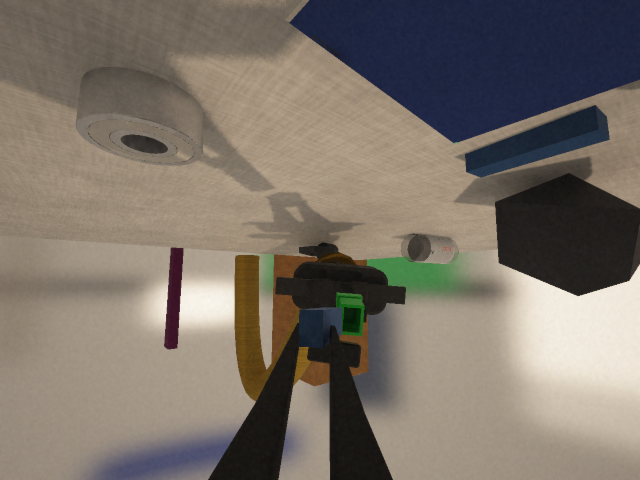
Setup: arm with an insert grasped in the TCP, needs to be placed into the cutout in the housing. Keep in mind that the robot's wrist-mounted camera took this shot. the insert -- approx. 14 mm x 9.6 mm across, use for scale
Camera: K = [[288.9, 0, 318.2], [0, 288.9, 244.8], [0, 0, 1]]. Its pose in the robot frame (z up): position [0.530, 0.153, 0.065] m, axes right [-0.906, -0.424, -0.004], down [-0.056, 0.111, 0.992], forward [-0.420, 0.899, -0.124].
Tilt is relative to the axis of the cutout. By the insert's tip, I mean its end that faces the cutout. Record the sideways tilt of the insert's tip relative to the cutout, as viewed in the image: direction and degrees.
Right, 9°
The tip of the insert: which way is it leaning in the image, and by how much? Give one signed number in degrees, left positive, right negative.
-9°
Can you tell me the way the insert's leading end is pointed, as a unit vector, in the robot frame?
[-0.62, 0.78, 0.07]
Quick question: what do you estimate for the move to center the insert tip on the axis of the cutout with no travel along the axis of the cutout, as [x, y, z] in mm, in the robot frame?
[-10.0, -4.5, 2.1]
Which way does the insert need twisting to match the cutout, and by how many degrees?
Clockwise, 5°
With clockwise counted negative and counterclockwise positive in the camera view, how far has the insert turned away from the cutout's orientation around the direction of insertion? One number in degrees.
+5°
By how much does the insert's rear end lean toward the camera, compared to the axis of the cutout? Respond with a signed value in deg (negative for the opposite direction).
14
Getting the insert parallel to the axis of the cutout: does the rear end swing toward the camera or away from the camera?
away
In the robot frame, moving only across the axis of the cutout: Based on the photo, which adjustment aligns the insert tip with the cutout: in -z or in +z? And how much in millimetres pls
2.1 mm +z
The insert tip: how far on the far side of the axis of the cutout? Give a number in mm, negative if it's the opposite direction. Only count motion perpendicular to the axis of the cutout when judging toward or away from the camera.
-4.8
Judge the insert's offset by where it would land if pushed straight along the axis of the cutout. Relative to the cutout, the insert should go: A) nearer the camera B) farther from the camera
B
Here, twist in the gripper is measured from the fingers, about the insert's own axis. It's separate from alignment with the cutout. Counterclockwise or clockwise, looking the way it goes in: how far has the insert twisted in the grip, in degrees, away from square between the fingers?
counterclockwise, 4 degrees
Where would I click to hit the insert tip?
(333, 320)
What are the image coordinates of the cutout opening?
(351, 320)
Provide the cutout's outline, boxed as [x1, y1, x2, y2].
[342, 307, 361, 332]
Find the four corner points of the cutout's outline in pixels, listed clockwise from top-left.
(344, 307), (361, 308), (359, 332), (342, 331)
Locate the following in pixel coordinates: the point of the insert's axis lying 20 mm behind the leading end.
(326, 322)
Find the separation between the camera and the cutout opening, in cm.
17.4 cm
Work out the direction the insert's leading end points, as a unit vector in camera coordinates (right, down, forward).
[0.22, 0.19, 0.96]
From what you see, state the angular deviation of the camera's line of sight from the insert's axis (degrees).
11
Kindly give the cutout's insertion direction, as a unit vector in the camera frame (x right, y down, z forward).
[0.01, -0.01, 1.00]
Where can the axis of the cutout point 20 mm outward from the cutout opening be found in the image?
(355, 330)
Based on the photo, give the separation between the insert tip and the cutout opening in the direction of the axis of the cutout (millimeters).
8.9
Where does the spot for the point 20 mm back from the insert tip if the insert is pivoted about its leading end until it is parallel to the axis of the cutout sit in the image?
(335, 331)
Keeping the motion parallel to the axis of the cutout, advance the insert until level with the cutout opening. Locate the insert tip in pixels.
(332, 316)
